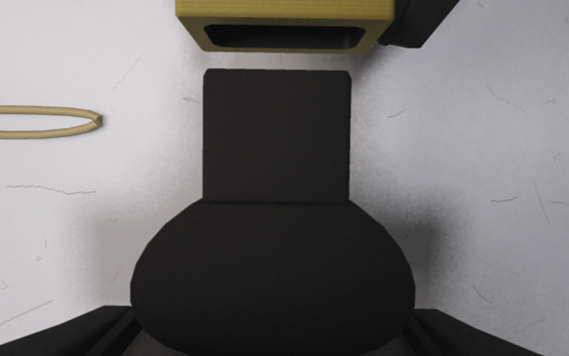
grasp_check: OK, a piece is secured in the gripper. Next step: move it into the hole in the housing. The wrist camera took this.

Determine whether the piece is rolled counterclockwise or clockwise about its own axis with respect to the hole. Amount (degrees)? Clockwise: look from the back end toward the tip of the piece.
0°
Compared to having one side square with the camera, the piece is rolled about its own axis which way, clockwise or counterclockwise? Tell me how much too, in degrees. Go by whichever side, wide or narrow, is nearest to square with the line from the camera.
Counterclockwise, 1°
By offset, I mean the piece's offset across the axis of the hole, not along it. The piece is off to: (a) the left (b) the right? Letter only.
a
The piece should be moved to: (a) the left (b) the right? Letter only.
b
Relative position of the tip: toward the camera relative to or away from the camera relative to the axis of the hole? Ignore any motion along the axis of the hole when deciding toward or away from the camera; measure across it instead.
Toward
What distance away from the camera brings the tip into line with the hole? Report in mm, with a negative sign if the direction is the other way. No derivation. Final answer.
2
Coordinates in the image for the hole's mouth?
(284, 38)
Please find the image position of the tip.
(277, 75)
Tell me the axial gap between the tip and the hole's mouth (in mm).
7 mm
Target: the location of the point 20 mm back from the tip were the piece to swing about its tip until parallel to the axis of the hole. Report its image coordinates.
(276, 199)
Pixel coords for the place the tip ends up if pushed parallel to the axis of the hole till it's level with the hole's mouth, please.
(278, 33)
